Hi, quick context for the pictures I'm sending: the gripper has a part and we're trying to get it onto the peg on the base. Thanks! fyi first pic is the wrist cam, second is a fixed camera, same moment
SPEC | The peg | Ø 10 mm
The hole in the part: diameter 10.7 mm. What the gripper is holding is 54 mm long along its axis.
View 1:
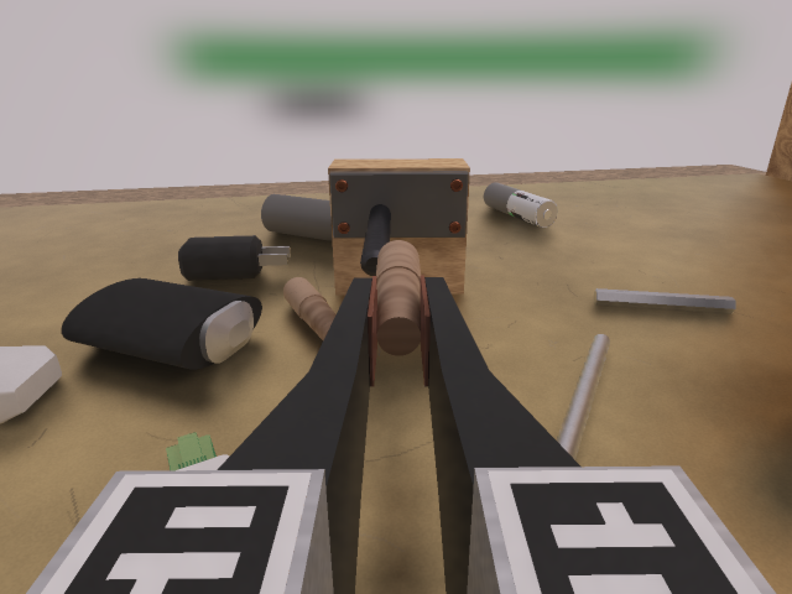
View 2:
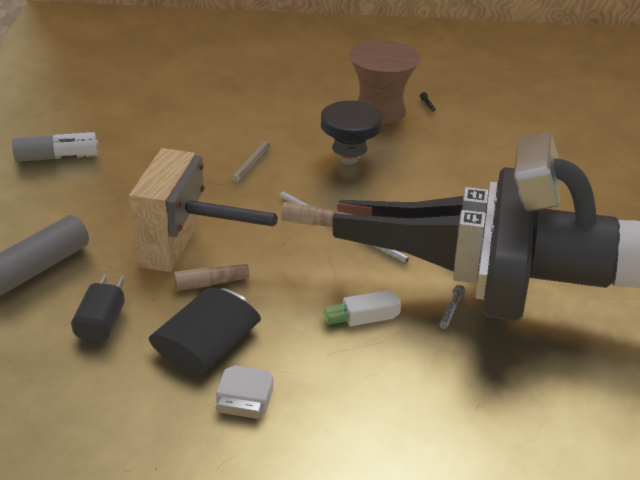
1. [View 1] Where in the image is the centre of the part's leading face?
(398, 259)
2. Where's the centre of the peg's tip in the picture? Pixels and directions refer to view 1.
(374, 265)
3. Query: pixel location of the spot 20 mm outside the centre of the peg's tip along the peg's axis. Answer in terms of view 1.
(371, 287)
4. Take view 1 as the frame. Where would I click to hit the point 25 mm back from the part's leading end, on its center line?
(398, 288)
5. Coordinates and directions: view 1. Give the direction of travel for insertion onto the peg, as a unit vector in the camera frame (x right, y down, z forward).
[-0.01, -0.39, 0.92]
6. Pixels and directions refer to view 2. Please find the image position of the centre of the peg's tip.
(276, 220)
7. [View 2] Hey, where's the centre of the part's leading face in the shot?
(283, 211)
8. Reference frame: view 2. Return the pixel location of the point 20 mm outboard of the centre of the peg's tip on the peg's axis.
(303, 224)
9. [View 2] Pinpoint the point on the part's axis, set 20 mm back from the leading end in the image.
(309, 215)
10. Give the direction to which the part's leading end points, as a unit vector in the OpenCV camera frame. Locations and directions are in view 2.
[-0.98, -0.15, 0.15]
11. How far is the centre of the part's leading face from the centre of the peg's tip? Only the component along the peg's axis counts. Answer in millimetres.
3 mm
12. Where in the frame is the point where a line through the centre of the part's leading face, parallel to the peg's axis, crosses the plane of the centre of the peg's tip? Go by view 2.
(279, 210)
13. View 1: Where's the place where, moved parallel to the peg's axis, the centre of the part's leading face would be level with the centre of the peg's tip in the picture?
(398, 257)
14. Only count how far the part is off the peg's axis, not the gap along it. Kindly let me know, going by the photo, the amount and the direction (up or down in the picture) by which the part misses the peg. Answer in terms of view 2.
Up, 7 mm
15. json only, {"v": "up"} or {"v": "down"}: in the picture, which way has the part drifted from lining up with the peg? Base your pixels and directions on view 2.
{"v": "up"}
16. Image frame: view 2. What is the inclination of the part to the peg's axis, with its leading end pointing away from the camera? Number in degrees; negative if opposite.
0
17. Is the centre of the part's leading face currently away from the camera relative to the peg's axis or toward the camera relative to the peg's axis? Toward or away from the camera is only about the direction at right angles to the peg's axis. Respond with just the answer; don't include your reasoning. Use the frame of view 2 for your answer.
Away
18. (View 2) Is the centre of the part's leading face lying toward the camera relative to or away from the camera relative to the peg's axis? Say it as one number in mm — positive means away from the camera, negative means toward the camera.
5
